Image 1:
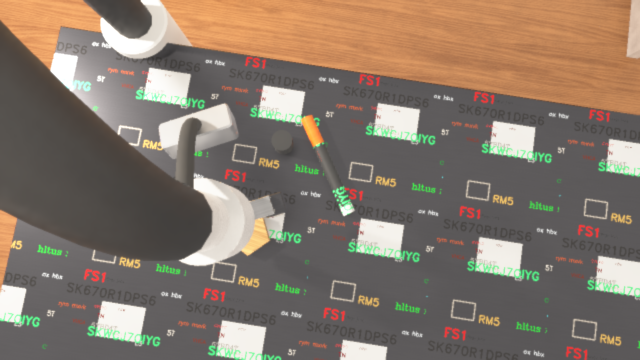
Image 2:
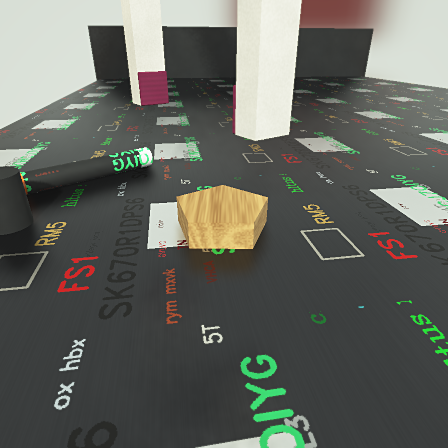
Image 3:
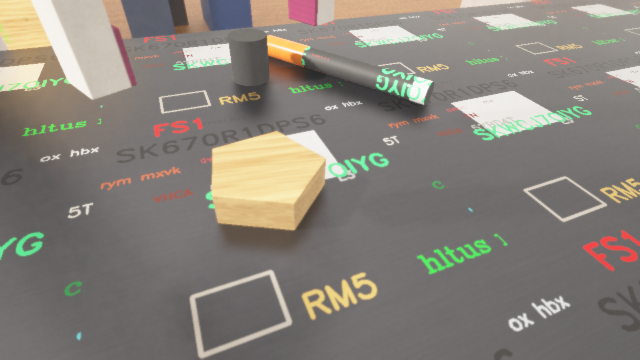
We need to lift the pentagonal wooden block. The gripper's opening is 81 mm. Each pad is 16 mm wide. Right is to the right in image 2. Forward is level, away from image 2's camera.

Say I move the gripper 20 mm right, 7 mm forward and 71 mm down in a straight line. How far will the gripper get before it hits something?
About 68 mm
